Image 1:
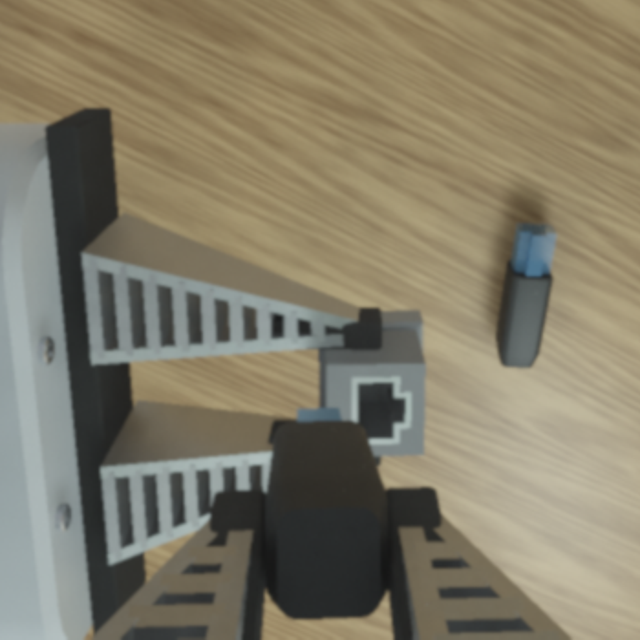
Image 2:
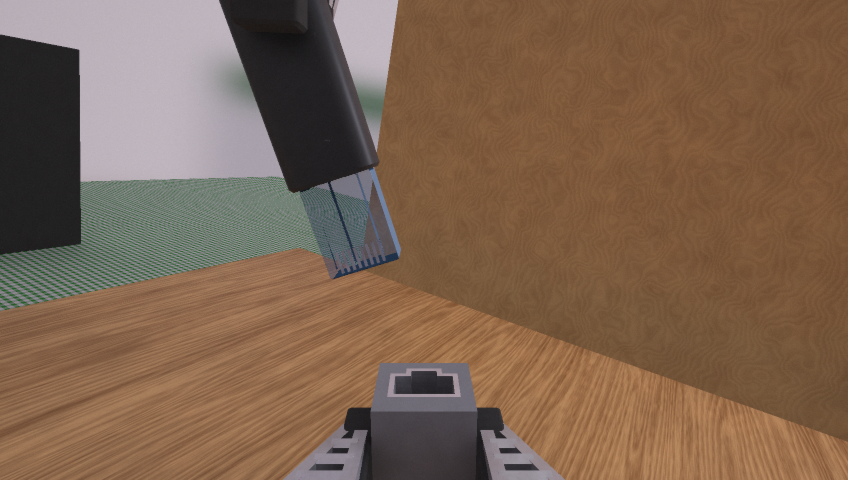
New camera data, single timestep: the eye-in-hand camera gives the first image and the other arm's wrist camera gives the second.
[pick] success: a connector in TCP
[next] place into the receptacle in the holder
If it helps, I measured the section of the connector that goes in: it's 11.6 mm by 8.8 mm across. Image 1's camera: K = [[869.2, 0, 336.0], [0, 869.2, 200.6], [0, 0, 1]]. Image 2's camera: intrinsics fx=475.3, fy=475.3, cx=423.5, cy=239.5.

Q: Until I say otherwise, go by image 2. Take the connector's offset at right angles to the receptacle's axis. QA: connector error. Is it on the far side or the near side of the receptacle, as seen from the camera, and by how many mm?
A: Near side, 10 mm
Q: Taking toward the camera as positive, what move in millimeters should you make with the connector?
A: -10 mm
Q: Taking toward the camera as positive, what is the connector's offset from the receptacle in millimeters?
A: 10 mm
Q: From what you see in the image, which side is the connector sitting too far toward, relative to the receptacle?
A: The left
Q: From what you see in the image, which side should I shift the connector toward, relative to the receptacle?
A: The right
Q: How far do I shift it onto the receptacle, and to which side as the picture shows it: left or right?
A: 10 mm to the right
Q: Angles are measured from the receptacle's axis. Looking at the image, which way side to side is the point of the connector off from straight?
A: Right
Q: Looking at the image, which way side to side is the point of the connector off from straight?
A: Right
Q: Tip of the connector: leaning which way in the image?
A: Right
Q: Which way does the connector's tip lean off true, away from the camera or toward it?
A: Toward
